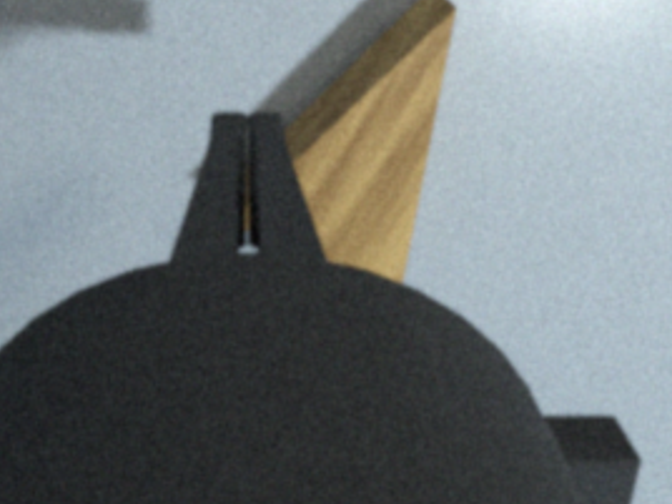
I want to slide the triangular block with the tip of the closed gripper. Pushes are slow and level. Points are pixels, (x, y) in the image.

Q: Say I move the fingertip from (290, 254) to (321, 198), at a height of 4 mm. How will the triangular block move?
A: It slides along with almost no turn.
